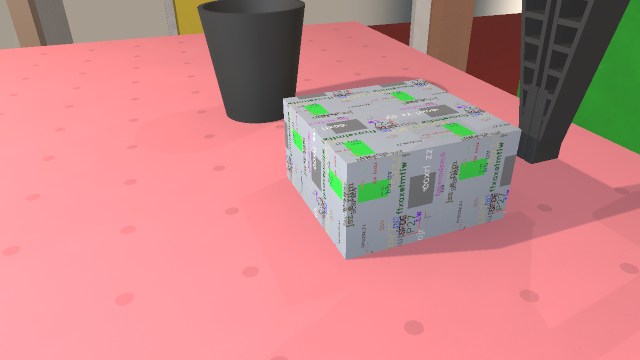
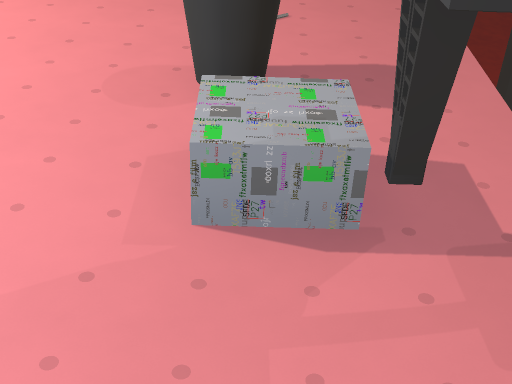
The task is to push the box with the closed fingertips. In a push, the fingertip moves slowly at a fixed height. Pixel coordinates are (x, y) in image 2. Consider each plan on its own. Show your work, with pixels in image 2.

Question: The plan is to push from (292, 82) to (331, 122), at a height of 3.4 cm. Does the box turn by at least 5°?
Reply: Center of mass: (275, 147)
Looking along the push, its line passes 3.6 cm left of the center of mass.
Pushing on the left turns it clockwise.
Answer: Yes.

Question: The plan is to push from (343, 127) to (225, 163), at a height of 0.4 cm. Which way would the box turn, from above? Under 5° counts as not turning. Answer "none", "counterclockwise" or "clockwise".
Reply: Center of mass: (275, 147)
Looking along the push, its line passes 2.9 cm right of the center of mass.
Pushing on the right turns it counterclockwise.
Answer: counterclockwise
